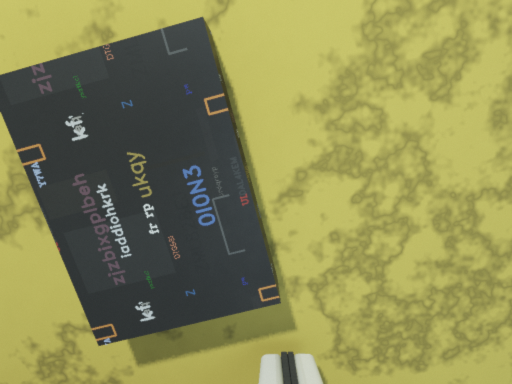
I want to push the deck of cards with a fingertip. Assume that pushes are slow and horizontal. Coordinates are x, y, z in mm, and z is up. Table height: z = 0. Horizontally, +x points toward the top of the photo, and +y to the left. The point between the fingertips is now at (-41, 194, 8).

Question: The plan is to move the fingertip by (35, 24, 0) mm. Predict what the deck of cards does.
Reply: It slides along with almost no turn.
